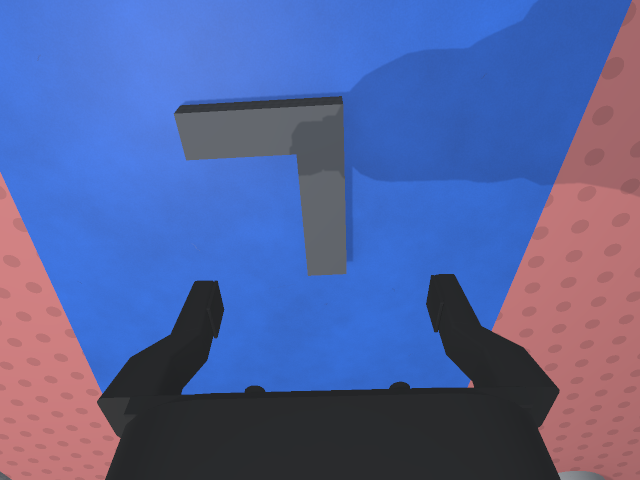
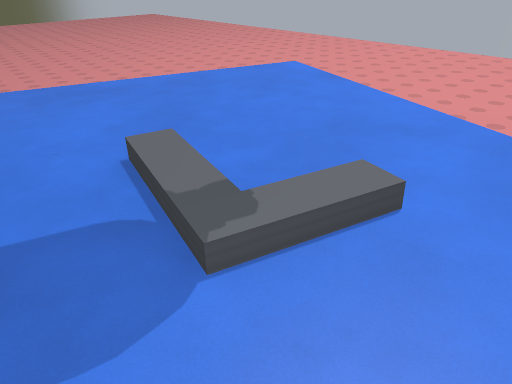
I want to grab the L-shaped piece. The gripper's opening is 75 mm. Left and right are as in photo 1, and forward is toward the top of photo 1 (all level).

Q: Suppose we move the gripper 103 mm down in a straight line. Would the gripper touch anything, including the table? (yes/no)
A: yes
